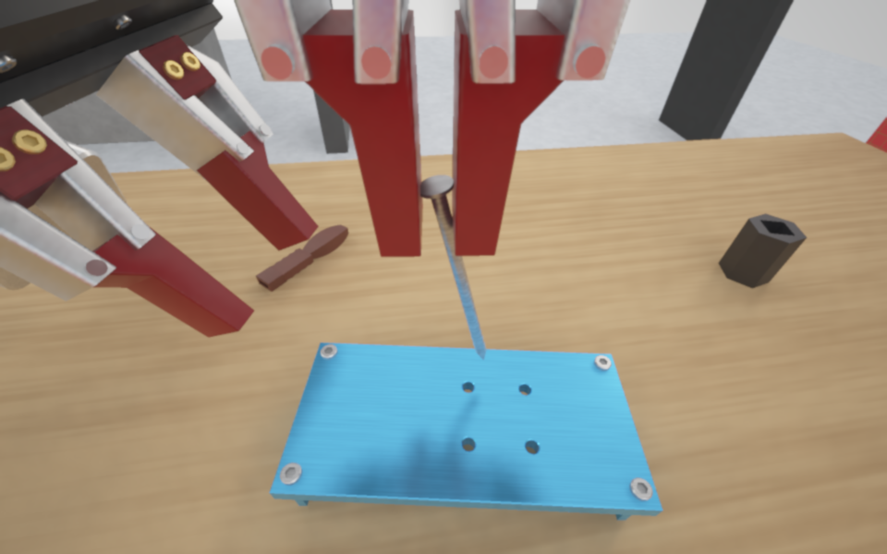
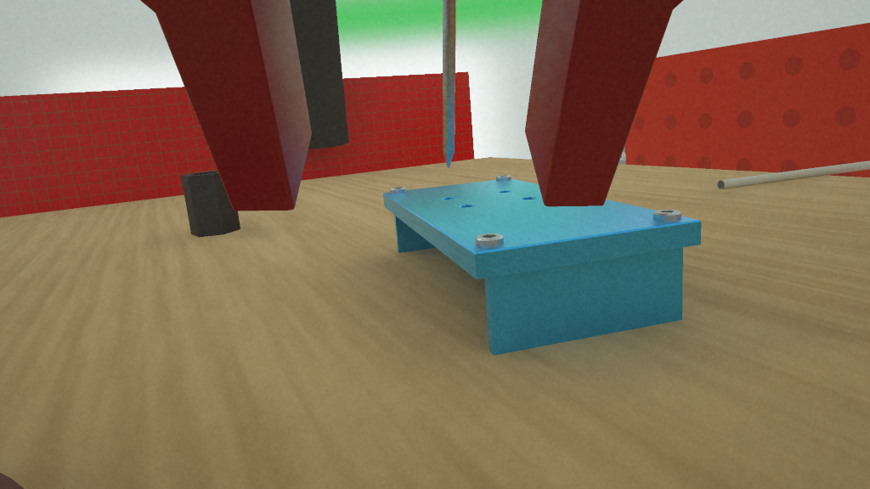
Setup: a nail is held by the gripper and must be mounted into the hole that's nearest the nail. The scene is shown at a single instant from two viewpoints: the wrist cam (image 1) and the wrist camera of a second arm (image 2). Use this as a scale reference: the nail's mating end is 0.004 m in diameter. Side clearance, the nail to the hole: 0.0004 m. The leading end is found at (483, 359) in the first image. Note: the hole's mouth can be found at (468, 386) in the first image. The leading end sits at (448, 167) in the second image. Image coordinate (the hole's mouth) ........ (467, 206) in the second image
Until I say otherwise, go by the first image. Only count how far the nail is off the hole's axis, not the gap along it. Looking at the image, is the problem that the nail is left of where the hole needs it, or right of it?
It's right of it.
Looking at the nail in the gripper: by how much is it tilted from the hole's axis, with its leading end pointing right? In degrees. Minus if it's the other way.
13
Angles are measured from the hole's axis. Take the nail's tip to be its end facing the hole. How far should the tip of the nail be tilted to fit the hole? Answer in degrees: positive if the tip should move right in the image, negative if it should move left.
-13°
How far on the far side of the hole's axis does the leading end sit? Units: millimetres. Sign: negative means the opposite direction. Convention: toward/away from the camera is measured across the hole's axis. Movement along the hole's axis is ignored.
4.6
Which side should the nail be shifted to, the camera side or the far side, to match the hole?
The camera side, 4.6 mm.
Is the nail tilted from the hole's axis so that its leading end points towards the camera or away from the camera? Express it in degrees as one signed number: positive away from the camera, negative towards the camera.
3
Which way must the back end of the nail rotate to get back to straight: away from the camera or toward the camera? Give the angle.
Away from the camera, 3°
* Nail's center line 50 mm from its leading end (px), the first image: (456, 260)
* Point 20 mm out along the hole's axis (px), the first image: (471, 356)
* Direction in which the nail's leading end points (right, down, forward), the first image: [0.22, 0.70, 0.68]
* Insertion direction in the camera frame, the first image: [-0.02, 0.72, 0.69]
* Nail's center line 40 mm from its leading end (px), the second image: (449, 41)
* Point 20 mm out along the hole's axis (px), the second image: (462, 145)
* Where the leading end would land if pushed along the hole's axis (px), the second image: (451, 205)
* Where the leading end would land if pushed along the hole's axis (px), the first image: (480, 378)
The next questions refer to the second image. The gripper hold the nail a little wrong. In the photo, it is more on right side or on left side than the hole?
Left side
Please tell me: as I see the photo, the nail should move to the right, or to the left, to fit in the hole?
To the right
